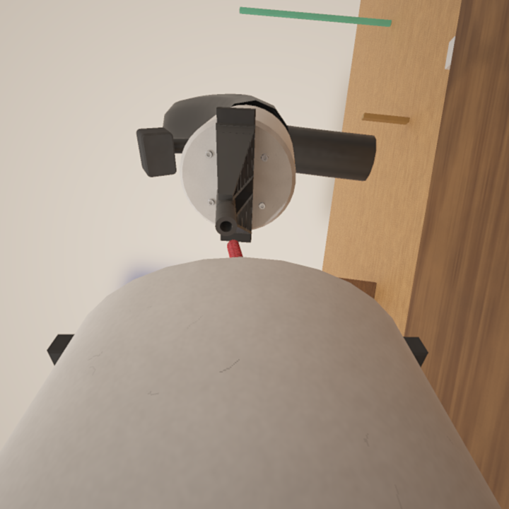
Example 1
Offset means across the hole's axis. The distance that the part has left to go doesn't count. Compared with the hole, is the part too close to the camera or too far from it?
Too far

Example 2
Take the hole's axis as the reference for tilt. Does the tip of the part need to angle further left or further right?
Further right

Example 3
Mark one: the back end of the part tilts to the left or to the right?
right

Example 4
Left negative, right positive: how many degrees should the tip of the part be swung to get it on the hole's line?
7°

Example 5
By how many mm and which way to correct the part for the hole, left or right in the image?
3 mm left
